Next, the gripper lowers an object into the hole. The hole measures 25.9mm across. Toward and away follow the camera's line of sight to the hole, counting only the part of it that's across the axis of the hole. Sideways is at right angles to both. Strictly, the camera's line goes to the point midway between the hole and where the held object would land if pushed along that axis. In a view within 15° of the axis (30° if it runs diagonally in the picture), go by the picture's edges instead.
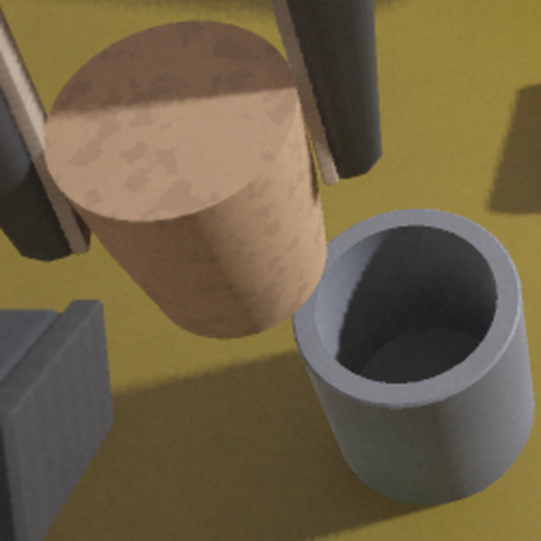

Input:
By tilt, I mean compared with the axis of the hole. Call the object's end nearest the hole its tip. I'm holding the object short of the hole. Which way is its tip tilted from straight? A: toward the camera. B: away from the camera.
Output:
B
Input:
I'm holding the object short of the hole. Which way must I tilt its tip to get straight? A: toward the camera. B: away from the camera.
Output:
A
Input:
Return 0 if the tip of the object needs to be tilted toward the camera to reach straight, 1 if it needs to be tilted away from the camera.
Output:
0
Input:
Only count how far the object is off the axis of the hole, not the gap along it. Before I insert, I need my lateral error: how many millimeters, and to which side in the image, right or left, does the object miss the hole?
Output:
19 mm, left
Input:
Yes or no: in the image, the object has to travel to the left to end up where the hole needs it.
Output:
No
